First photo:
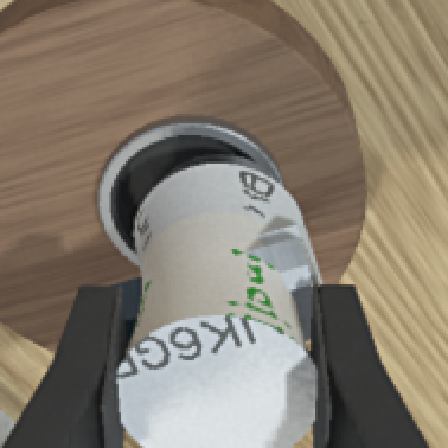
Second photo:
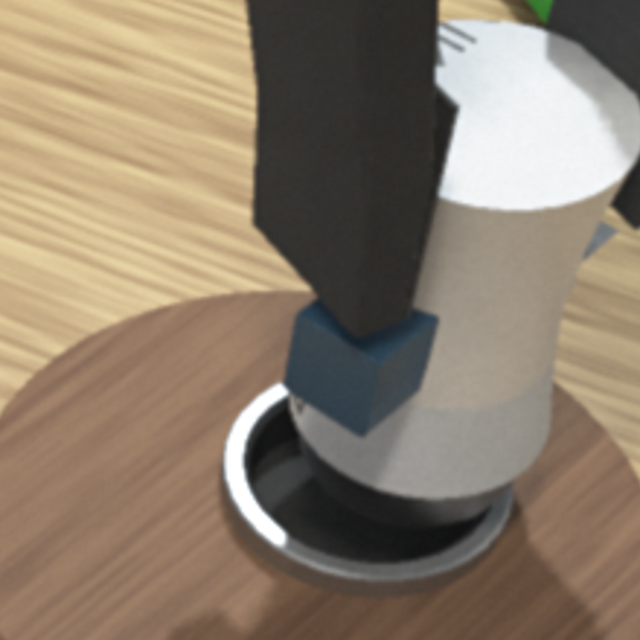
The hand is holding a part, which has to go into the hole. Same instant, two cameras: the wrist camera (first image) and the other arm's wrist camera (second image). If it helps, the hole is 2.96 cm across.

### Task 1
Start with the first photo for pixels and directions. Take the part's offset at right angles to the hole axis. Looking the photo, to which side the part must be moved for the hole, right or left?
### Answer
Left
